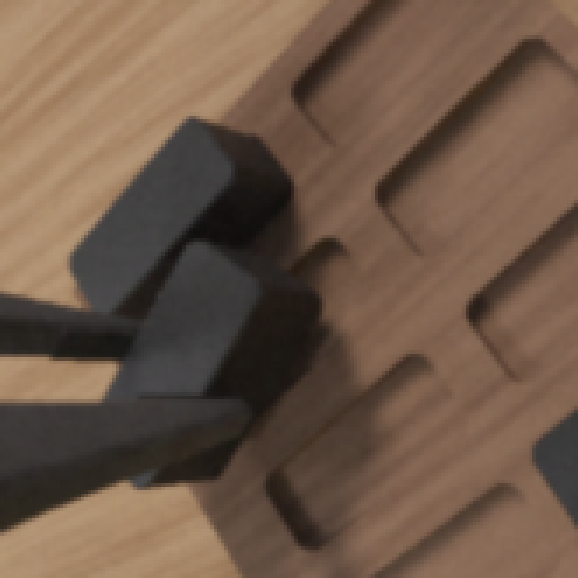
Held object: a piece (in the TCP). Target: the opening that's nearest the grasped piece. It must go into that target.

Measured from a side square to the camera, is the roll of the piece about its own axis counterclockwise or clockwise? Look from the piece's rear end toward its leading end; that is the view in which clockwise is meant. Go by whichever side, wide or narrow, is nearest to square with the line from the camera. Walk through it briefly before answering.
Across its leading end, its midline runs from (186, 458) to (294, 279)
Square to the camera, that would run from (233, 479) to (244, 263)
So it's rolled about 32° clockwise
=> clockwise
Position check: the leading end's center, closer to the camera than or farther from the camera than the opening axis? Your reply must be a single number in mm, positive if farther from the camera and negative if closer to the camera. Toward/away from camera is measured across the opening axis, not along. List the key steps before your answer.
Leading end at (238, 371), opening at (280, 337)
Gap along the axis ≈ 6.8 mm
Pushed straight in, it lands at (259, 371)
Its miss has a component of 20.8 px farther from the camera
Scale that way ≈ 4.54 px/mm
Offset = 20.8 / 4.54 = 4.6 mm
=> 4.6
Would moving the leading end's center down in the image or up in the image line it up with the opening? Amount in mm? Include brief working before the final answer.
Leading end at (238, 371), opening at (280, 337)
Gap along the axis ≈ 6.8 mm
Pushed straight in, it lands at (259, 371)
Its miss has a component of 33.4 px down in the image
Scale that way ≈ 5.38 px/mm
Offset = 33.4 / 5.38 = 6.2 mm
=> up, 6.2 mm
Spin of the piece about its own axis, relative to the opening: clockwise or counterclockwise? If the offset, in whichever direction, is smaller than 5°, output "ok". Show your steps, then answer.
Across its leading end, its midline runs from (186, 458) to (294, 279)
Matched to the opening, that would run from (167, 434) to (316, 302)
So it's rolled about 18° counterclockwise
=> counterclockwise
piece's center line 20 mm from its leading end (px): (178, 368)
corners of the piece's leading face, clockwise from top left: (262, 257), (327, 302), (215, 483), (158, 433)
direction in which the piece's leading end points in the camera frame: [0.54, 0.02, 0.84]
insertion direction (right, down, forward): [0.61, -0.01, 0.79]
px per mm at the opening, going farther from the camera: 4.6
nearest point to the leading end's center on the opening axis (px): (260, 337)
